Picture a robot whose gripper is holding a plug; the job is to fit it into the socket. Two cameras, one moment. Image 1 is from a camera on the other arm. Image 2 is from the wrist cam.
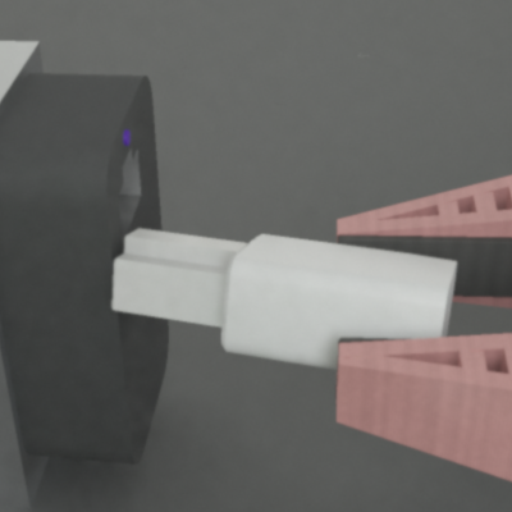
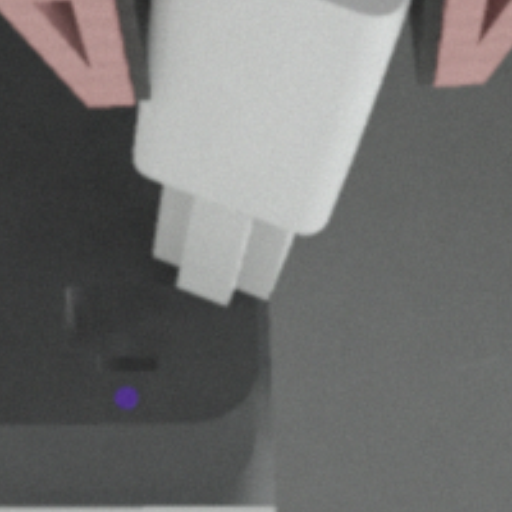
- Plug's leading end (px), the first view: [128, 273]
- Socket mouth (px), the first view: [130, 195]
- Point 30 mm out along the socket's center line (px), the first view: [360, 205]
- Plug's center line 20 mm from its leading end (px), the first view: [279, 296]
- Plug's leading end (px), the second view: [221, 252]
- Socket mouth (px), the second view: [129, 316]
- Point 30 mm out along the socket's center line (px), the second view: [96, 111]
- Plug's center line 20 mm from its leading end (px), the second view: [253, 119]
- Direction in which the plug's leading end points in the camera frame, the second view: [-0.10, 0.50, 0.86]
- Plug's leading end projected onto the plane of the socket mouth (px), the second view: [221, 258]
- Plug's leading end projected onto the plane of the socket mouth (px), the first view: [120, 272]
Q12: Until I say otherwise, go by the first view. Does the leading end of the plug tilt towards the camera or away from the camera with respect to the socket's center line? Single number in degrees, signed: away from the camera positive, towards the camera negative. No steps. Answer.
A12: 7
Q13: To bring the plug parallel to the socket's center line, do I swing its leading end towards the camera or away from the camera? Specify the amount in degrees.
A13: 7 degrees towards
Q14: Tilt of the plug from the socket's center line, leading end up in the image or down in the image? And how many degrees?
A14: 5 degrees up
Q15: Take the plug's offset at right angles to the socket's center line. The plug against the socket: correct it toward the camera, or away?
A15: away
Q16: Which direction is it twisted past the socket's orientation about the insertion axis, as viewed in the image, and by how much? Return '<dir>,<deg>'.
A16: clockwise,21
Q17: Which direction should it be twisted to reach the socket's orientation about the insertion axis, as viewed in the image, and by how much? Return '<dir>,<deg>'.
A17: counterclockwise,21
